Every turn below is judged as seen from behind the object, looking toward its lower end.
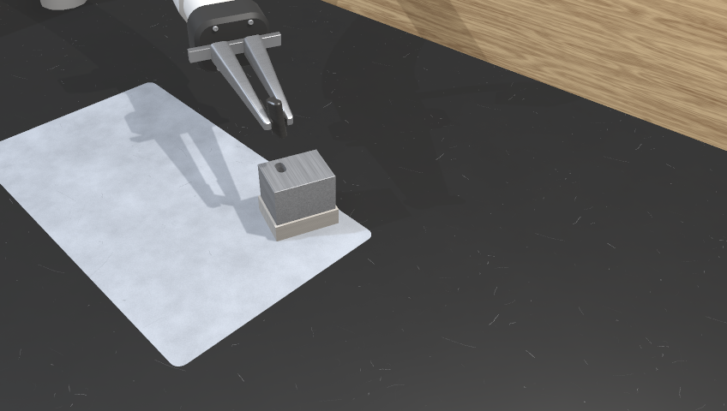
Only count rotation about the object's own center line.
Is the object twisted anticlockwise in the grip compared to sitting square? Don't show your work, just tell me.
yes
